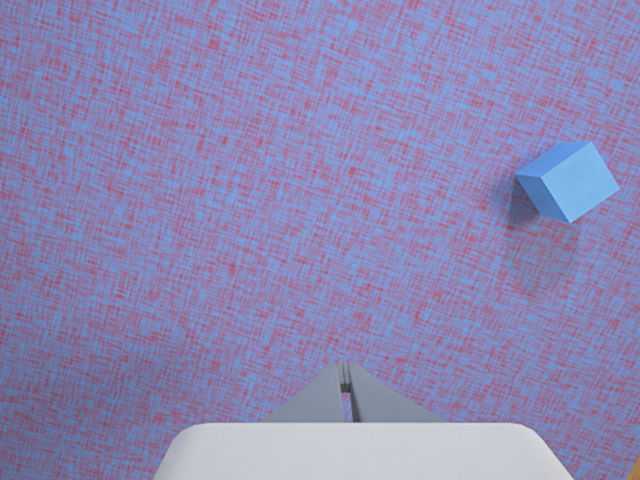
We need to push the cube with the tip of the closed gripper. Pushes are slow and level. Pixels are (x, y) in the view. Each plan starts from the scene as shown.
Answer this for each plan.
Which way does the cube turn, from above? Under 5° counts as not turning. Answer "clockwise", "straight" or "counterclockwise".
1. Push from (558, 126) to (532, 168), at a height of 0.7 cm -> counterclockwise
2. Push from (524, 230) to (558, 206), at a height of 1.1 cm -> counterclockwise
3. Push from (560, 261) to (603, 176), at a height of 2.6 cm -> counterclockwise
